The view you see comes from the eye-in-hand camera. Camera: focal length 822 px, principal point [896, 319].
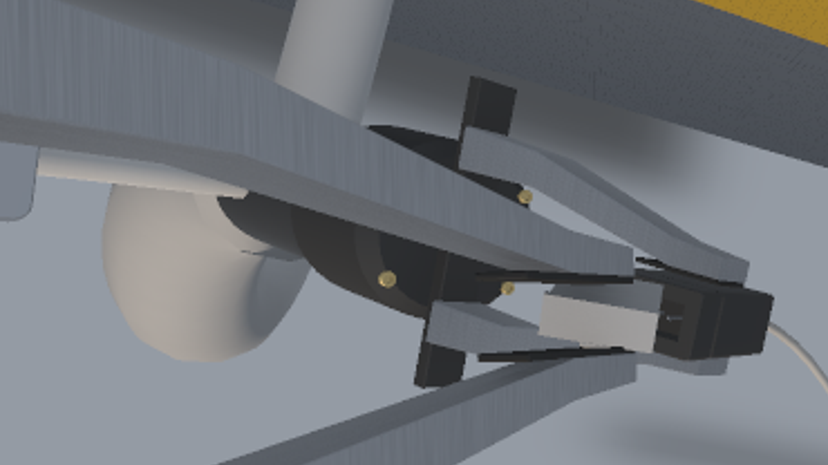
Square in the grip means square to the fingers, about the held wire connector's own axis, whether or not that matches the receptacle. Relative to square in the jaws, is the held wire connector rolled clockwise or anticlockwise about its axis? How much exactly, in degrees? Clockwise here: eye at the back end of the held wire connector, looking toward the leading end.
12.4° clockwise
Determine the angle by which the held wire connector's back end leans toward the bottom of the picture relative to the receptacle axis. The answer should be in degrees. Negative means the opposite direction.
19.4
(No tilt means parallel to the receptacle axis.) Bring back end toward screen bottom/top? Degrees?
Toward screen top, 19.4°
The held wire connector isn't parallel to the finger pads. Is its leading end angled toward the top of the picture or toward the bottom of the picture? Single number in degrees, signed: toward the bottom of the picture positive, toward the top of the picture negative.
-20.1
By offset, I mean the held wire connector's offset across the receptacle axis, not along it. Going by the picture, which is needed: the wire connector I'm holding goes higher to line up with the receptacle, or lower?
lower
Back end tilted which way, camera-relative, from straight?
Toward the camera.
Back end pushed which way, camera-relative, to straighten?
Away from the camera.
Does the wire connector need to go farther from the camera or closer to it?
Farther from the camera, by 1.6 mm.
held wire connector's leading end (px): [613, 293]
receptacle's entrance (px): [643, 312]
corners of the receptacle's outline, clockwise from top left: [611, 284], [685, 304], [677, 341], [604, 320]
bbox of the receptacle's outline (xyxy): [604, 284, 685, 341]
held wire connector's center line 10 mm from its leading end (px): [606, 308]
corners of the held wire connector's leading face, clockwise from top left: [567, 266], [663, 284], [657, 318], [562, 302]
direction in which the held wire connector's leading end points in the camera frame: [-0.17, -0.35, 0.92]
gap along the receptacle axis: 13.7 mm
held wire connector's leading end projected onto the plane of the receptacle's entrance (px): [649, 294]
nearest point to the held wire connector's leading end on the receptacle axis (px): [607, 312]
